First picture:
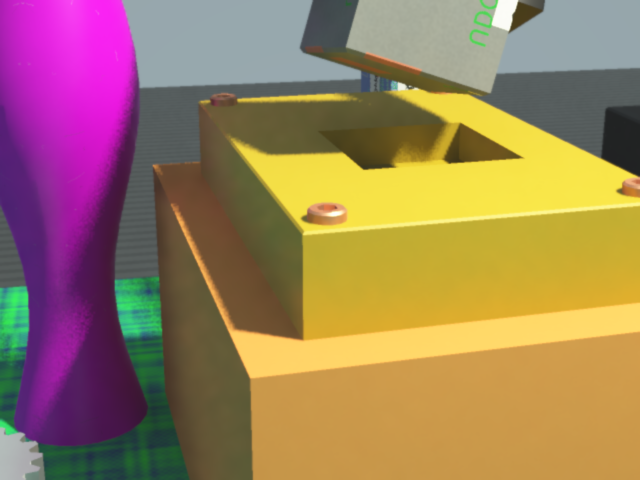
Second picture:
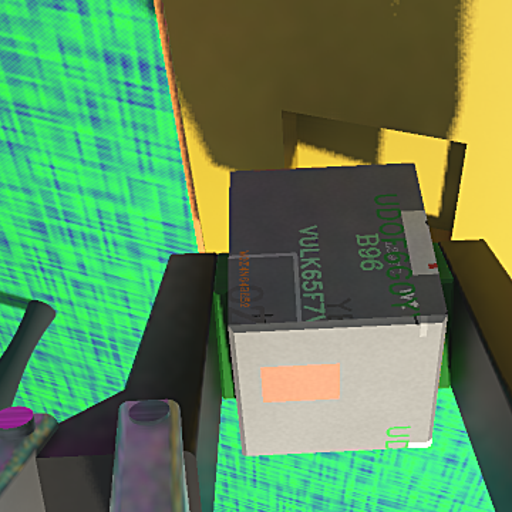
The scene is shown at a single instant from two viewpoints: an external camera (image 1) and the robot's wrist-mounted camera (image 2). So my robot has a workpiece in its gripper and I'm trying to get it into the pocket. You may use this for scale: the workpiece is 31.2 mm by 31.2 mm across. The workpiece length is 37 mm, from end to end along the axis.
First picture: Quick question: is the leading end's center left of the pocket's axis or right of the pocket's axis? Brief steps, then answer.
Leading end at (389, 73), pocket at (416, 144)
Gap along the axis ≈ 14.6 mm
Pushed straight in, it lands at (388, 142)
Its miss has a component of 27.9 px left
Scale that way ≈ 4.8 px/mm
Offset = 27.9 / 4.8 = 5.8 mm
Answer: Left

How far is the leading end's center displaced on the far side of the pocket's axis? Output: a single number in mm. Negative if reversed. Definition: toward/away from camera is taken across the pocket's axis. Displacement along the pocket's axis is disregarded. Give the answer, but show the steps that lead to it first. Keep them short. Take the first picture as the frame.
The first picture: leading end at (389, 73), pocket at (416, 144)
The second picture: leading end at (322, 233), pocket at (369, 191)
Let g be the gap along the axis, d the offset away from the first picture's camera, and s the offset to the right in the first picture
s ≈ -5.8 mm
In the first picture it looks 14.3 mm out along the axis: 0.97 g + 0.24 d = 14.3
In the second picture it looks 9.8 mm out along the axis: 0.75 g - 0.65 d + 0.11 s = 9.8
Solving: g = 14.6 mm, d = 0.7 mm
Answer: 0.7

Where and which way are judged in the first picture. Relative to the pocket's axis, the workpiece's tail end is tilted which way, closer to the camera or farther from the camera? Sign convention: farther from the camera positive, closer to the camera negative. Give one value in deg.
15

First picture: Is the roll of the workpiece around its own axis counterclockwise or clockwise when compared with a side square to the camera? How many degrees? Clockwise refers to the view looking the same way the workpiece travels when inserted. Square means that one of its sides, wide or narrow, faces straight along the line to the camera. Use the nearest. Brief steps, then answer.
Across its leading end, its midline runs from (323, 52) to (452, 93)
Square to the camera, that would run from (320, 54) to (459, 93)
So it's rolled about 20° counterclockwise
Answer: Counterclockwise, 20°
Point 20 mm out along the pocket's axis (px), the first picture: (419, 47)
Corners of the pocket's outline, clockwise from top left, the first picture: (317, 131), (460, 122), (525, 158), (363, 170)
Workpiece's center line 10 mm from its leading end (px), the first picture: (403, 25)
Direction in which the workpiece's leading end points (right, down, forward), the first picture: [-0.27, 0.96, 0.08]
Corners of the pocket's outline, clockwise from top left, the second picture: (281, 110), (467, 143), (447, 263), (288, 231)
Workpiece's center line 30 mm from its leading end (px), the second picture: (334, 358)
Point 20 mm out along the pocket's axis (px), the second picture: (342, 271)
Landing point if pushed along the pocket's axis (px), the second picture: (342, 176)
